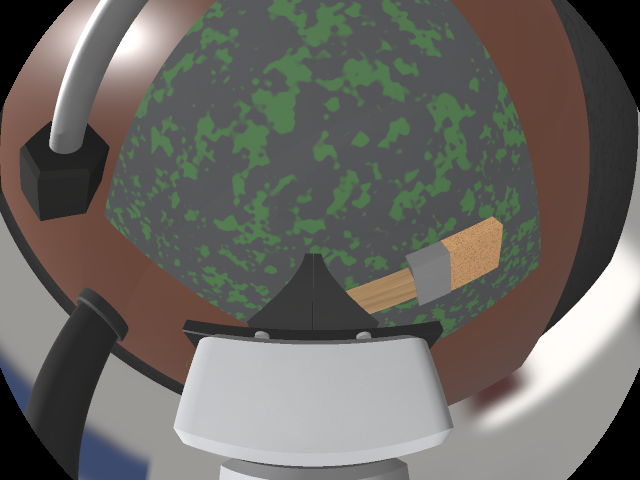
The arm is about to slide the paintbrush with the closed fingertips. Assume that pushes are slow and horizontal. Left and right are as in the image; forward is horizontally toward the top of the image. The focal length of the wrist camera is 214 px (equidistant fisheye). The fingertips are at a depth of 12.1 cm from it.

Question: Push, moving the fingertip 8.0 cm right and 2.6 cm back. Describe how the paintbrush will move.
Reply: It slides along with almost no turn.
